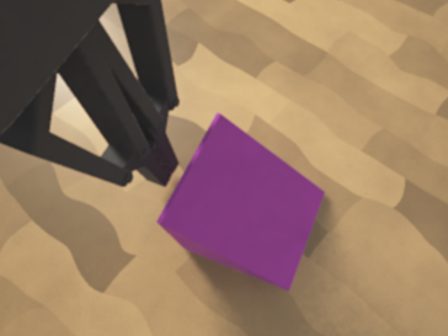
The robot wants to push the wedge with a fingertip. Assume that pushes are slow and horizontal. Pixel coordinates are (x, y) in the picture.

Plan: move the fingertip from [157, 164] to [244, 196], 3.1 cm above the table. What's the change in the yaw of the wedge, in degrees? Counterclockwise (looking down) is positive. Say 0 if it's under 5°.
0
